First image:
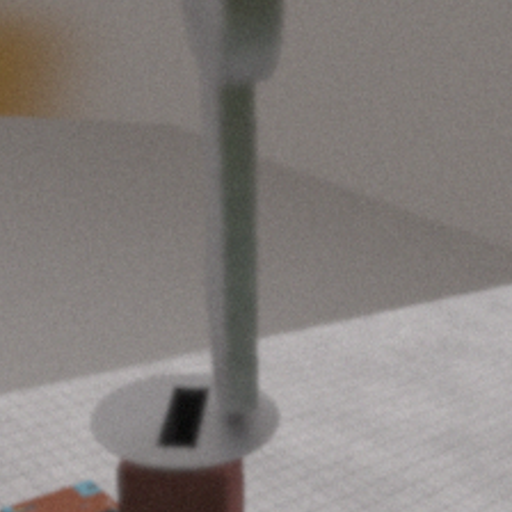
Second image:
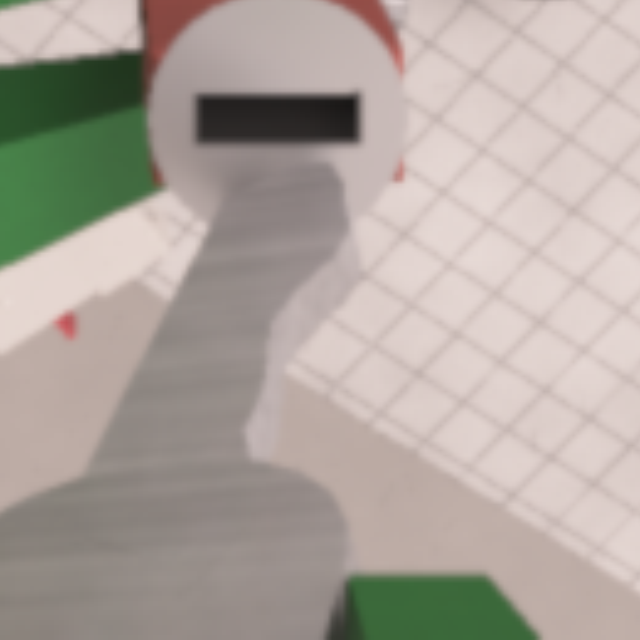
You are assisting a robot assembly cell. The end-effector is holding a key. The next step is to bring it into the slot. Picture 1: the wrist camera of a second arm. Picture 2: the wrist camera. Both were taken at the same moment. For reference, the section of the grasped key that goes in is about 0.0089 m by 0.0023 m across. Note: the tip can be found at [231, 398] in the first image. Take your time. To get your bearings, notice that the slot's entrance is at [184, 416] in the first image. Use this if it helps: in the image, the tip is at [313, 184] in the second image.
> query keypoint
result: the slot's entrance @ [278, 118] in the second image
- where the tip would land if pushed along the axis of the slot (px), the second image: [311, 179]
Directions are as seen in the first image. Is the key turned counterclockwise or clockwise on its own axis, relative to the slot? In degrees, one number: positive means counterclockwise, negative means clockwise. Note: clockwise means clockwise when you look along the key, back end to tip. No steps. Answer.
16
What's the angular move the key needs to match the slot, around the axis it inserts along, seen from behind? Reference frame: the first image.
16 degrees clockwise
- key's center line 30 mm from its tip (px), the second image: [175, 511]
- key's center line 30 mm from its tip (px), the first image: [222, 53]
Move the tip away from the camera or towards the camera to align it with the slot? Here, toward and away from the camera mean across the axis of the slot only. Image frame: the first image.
towards
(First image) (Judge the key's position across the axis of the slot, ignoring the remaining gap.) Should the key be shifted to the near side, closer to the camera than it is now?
Yes
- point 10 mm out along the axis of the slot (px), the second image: [297, 198]
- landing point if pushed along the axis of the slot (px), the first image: [231, 406]
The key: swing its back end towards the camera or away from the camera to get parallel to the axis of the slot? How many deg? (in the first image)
away, 18°
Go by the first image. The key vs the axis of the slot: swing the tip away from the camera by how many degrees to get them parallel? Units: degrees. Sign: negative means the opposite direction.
-18
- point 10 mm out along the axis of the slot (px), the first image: [180, 293]
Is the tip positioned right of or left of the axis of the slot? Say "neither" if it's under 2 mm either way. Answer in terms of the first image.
right
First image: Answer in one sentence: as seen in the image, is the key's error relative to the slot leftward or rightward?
Its error is rightward.
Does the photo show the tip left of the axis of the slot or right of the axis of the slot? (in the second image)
right
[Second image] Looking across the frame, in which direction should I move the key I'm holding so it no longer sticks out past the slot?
To the left.
